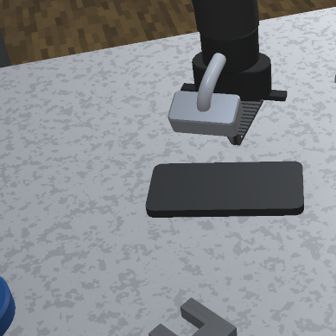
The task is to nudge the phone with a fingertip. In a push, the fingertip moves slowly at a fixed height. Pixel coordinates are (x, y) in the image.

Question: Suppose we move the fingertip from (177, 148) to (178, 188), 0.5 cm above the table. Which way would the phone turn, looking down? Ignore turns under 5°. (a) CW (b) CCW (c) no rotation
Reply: b
